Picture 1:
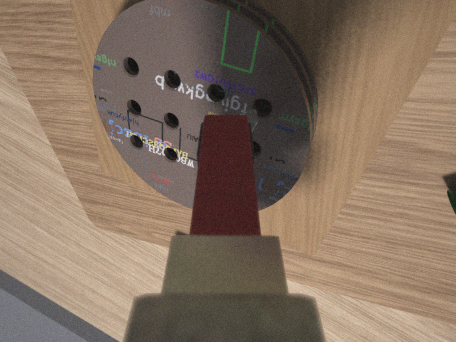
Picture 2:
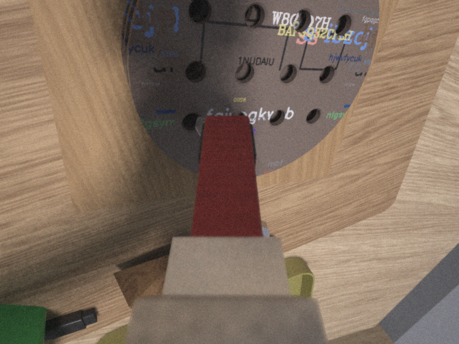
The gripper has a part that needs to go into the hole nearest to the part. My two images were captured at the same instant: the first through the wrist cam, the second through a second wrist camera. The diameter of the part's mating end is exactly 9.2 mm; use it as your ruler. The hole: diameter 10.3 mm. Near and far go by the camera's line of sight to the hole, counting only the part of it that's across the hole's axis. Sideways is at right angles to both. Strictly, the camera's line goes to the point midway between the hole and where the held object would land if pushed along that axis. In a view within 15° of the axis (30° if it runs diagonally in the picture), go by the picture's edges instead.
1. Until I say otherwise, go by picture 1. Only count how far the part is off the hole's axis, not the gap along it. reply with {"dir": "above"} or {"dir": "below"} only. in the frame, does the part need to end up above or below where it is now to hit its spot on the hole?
{"dir": "above"}

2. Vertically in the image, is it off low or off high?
Low

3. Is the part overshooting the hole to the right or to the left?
left
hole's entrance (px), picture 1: (261,108)
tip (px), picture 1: (254,111)
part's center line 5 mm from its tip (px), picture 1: (251,115)
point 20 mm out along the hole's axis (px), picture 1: (249,126)
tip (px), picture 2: (199,118)
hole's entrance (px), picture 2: (192,122)
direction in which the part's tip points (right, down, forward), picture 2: [-0.37, -0.54, 0.75]
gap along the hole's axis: 0.2 mm
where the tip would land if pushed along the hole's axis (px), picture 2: (199,118)
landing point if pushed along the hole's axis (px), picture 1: (254,110)
